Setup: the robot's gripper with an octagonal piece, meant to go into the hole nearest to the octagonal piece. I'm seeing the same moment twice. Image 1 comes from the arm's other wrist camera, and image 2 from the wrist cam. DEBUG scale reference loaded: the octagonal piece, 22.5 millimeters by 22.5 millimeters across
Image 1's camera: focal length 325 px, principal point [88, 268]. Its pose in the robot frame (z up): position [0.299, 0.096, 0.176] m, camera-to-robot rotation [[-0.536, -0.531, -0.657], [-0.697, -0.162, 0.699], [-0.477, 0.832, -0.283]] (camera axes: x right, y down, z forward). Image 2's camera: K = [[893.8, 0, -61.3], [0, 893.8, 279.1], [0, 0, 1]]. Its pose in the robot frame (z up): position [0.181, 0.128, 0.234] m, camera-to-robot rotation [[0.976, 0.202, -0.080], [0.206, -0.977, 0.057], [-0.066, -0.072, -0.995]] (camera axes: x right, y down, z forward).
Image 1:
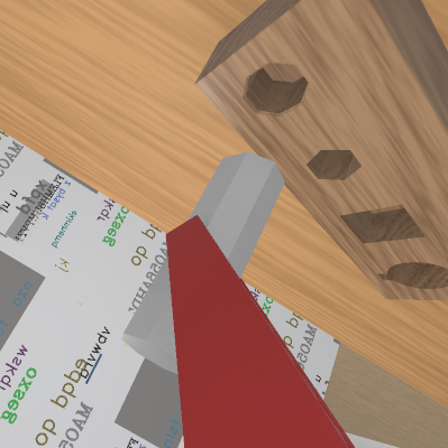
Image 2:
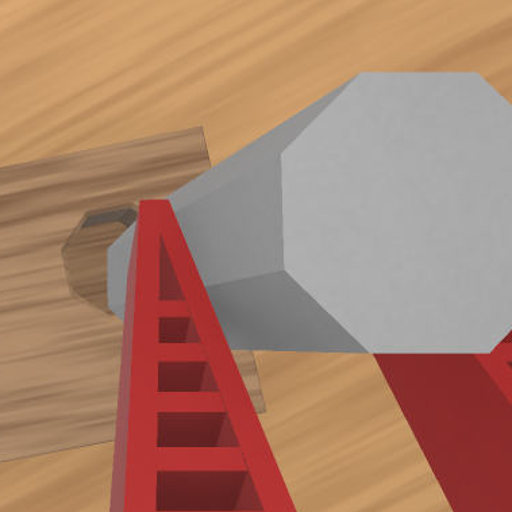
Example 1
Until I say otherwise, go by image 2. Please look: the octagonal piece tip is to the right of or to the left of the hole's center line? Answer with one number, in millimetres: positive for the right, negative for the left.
2
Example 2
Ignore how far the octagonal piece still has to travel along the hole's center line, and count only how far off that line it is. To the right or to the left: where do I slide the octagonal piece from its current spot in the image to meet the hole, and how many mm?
To the left, 2 mm
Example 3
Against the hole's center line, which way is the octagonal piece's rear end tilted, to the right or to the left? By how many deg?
4° right
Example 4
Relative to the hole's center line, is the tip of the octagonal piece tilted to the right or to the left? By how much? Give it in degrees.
4° left
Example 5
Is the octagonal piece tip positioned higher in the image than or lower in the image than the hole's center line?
lower
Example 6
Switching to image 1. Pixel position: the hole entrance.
[274, 91]
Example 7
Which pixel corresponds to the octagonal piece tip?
[247, 178]
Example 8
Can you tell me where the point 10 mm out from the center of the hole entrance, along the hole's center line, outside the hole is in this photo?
[266, 106]
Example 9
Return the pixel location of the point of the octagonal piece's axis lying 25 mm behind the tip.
[221, 230]
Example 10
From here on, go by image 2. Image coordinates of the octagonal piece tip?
[176, 277]
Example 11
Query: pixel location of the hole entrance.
[120, 260]
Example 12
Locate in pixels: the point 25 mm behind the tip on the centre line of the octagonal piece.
[226, 264]
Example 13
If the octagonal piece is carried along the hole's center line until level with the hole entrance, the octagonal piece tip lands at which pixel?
[128, 295]
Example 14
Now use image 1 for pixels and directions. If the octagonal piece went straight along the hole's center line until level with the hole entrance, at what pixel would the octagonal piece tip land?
[292, 80]
